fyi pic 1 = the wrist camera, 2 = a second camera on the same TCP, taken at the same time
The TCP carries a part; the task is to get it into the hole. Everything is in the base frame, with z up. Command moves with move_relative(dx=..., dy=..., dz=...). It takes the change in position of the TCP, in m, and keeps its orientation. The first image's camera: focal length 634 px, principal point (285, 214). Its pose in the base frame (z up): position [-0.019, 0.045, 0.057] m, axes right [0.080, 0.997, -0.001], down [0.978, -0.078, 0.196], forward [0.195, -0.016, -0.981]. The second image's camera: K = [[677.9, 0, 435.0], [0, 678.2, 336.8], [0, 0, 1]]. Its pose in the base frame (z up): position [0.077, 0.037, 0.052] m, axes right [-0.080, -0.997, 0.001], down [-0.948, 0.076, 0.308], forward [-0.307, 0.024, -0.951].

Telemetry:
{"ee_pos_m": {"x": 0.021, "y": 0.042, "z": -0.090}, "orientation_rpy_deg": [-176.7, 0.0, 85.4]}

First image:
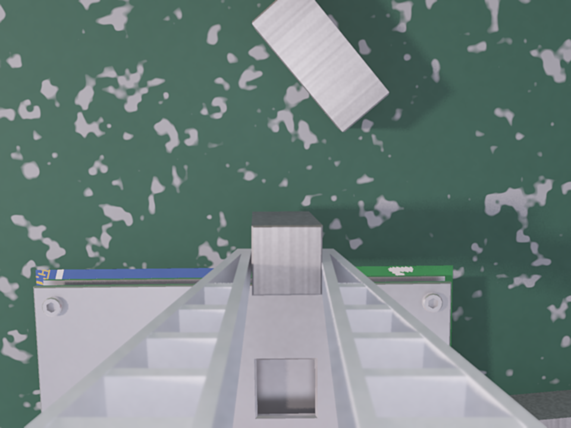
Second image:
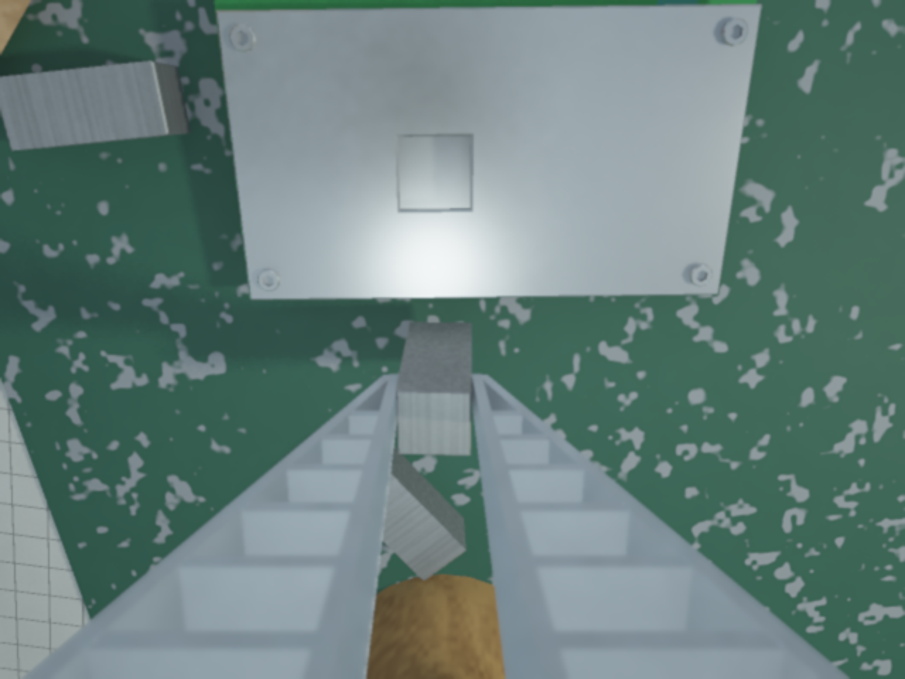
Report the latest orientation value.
[-176.7, 0.0, 85.4]

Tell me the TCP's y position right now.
0.042 m
